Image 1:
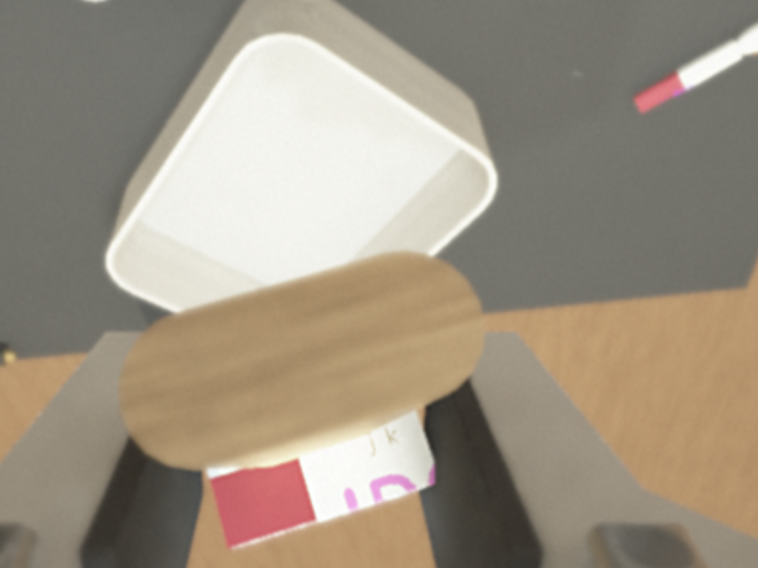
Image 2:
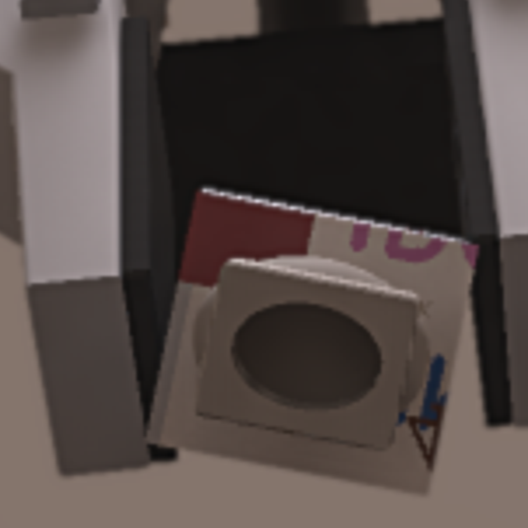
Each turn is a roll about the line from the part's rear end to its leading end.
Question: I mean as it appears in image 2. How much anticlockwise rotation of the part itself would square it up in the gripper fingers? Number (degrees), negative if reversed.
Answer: +17.0

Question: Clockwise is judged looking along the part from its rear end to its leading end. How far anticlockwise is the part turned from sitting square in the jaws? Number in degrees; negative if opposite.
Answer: +17.0
